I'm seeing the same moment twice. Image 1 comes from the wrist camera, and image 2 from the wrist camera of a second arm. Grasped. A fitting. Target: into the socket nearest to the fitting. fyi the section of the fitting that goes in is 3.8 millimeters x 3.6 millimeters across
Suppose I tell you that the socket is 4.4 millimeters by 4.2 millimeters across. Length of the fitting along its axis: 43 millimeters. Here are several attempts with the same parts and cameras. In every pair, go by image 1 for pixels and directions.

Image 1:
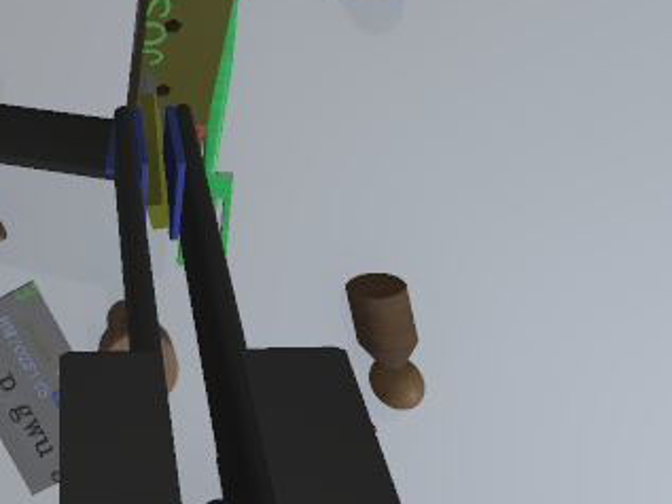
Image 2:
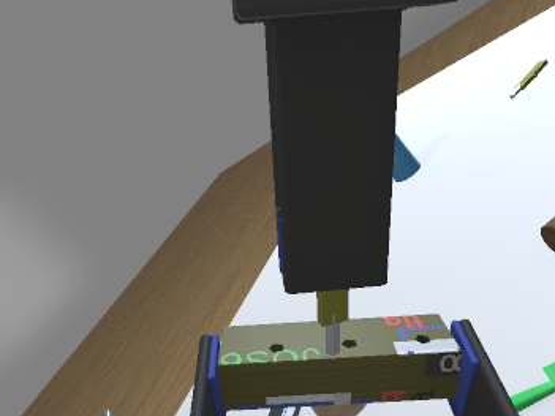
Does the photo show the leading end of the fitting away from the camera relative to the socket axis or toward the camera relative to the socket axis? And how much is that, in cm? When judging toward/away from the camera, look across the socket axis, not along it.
0.62 cm toward
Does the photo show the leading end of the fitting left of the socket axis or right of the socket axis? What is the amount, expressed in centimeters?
0.30 cm left
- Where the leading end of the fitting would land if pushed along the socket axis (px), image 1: (147, 74)

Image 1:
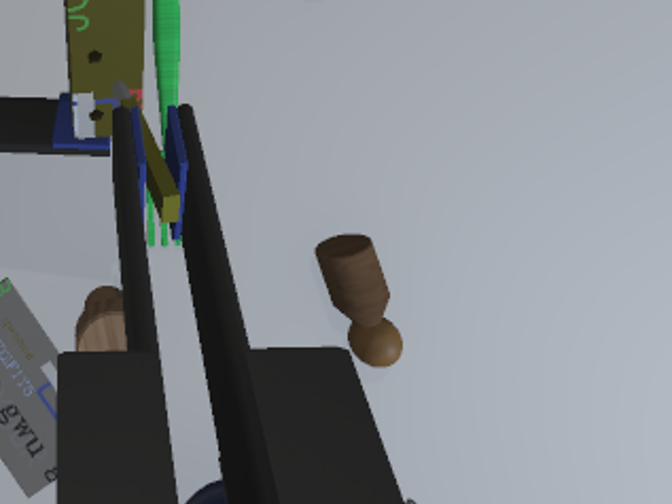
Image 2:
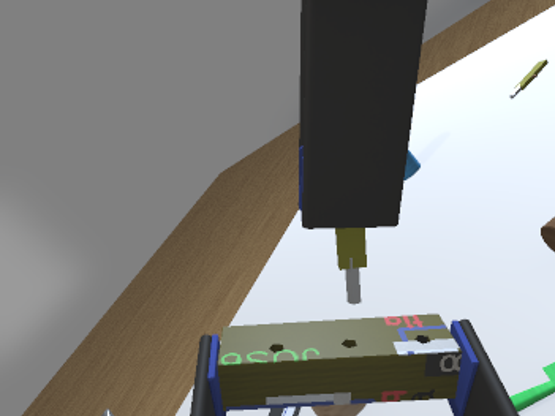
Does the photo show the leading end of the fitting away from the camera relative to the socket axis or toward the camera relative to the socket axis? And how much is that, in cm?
0.27 cm away
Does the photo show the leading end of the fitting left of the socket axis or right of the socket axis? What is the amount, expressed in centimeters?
0.43 cm right
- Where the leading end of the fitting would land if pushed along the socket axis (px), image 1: (112, 61)

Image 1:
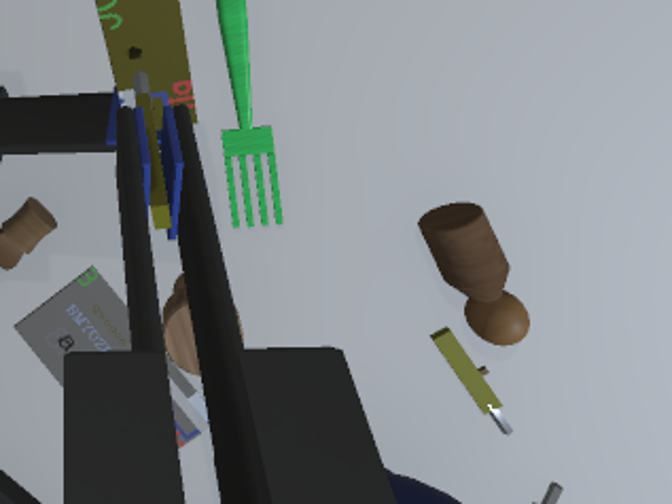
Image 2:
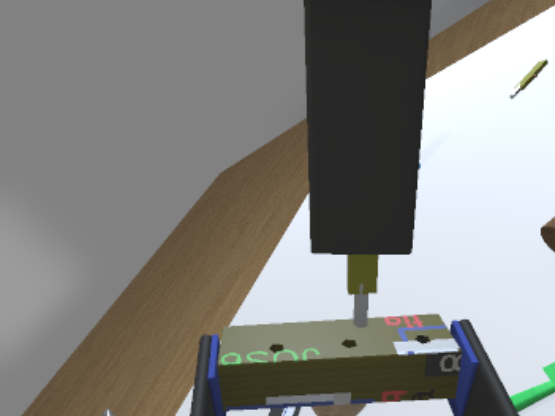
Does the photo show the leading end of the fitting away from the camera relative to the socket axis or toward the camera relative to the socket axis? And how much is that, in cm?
0.31 cm away
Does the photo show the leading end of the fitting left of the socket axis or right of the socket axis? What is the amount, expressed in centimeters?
0.06 cm right
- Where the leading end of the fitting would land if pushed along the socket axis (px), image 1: (137, 62)

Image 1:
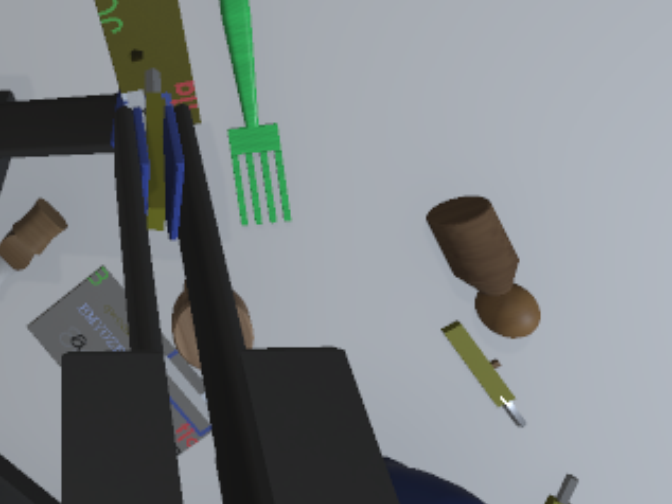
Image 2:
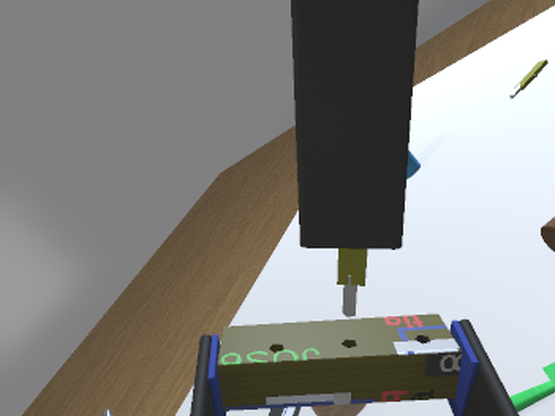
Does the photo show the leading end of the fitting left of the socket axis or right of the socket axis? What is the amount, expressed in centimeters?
0.34 cm right
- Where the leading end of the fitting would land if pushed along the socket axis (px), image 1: (149, 54)

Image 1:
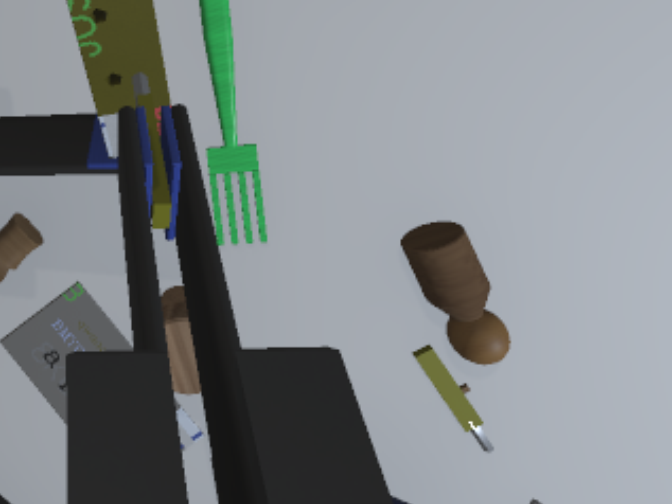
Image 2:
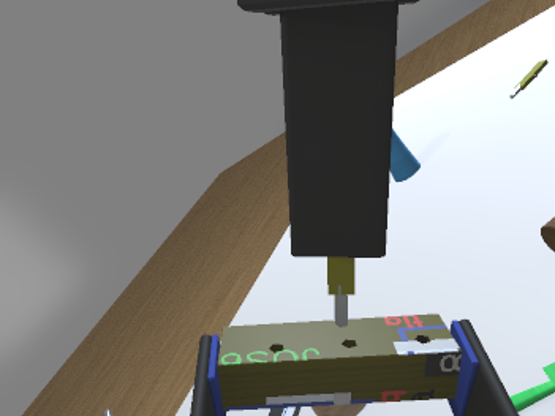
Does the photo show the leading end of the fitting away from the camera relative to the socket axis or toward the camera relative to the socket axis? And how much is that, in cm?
0.16 cm toward
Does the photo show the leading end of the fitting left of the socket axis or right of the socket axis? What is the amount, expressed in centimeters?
0.64 cm right
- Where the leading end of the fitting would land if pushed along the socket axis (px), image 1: (138, 71)

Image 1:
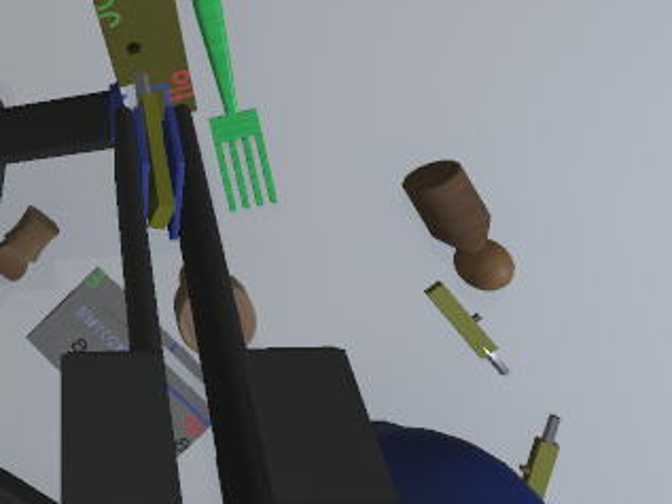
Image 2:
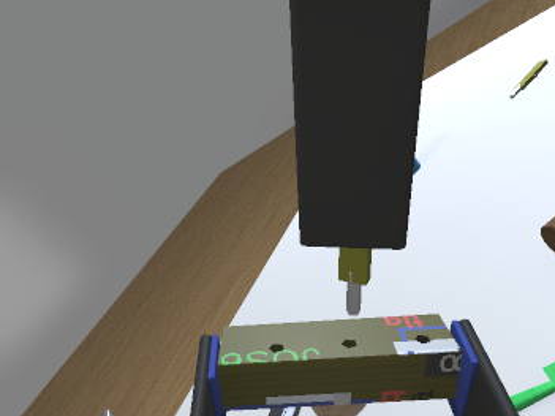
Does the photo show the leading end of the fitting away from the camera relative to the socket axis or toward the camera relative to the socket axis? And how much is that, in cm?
0.08 cm away
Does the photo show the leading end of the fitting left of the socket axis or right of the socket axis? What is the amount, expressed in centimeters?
0.08 cm left
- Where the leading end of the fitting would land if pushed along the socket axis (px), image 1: (131, 51)
